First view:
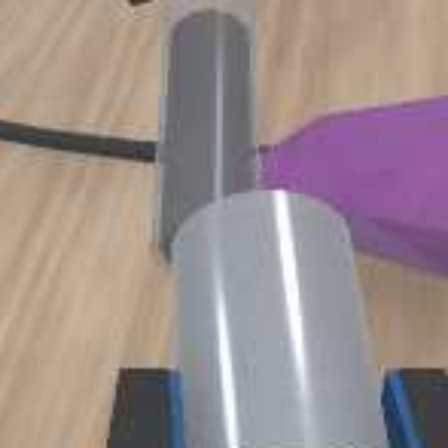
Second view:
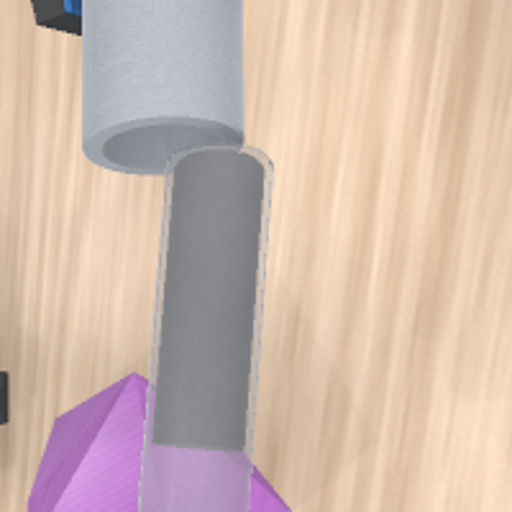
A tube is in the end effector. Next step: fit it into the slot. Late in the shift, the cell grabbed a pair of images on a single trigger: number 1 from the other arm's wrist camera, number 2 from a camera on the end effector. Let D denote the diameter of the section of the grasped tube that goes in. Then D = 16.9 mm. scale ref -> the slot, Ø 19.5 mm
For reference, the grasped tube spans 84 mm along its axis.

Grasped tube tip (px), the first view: (206, 255)
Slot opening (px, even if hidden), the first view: (260, 246)
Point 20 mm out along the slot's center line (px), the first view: (249, 145)
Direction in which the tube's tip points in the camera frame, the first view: [-0.06, 0.79, -0.62]
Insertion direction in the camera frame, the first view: [0.01, 0.75, -0.67]
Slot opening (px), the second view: (162, 148)
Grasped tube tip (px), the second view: (219, 160)
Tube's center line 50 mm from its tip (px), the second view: (195, 471)
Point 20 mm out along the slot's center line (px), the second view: (163, 271)
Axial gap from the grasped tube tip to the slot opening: 2 mm
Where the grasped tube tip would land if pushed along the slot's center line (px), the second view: (219, 147)
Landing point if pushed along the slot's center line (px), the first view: (206, 267)
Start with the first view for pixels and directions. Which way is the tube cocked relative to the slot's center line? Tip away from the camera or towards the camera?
Away
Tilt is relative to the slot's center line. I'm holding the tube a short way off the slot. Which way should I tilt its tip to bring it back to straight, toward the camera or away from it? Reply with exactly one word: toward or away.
toward
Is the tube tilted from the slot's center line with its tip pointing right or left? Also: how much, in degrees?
Left, 4°
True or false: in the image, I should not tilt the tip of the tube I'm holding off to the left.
True
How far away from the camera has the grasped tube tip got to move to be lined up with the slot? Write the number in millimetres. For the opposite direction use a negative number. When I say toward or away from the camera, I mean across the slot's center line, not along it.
-4
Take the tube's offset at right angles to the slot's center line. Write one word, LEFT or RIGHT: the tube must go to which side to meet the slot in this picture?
RIGHT
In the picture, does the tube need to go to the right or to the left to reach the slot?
It needs to go to the right.
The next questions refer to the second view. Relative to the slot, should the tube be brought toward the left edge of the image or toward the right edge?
It should be brought toward the left edge.
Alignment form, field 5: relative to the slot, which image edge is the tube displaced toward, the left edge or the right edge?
Right edge
